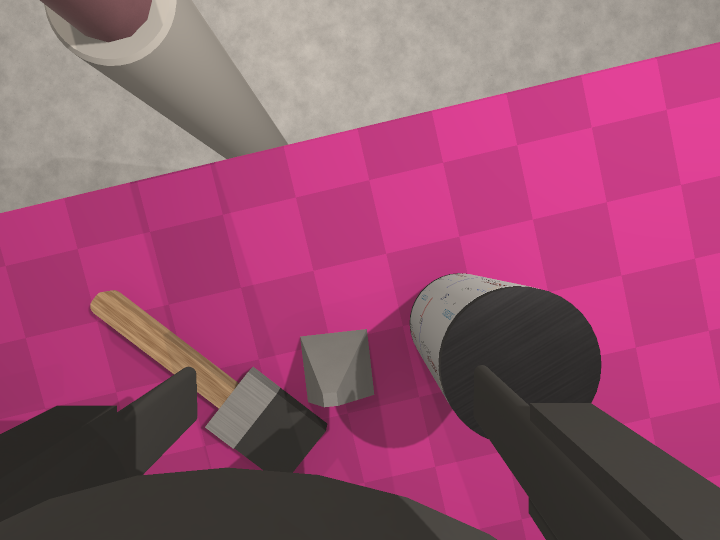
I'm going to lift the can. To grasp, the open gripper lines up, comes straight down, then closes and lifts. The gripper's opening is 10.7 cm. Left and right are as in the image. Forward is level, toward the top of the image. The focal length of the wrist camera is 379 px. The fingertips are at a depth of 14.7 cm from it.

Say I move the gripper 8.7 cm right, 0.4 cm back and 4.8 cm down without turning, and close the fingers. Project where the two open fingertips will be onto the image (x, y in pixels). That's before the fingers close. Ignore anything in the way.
[405, 367] and [613, 366]

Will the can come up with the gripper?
Yes.

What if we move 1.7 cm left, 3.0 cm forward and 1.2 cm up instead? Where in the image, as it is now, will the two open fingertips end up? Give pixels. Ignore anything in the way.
[134, 323] and [436, 321]

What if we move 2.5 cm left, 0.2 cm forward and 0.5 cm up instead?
[125, 394] and [411, 393]

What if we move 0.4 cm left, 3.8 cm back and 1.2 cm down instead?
[201, 471] and [453, 470]

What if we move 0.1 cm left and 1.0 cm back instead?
[196, 419] and [470, 418]
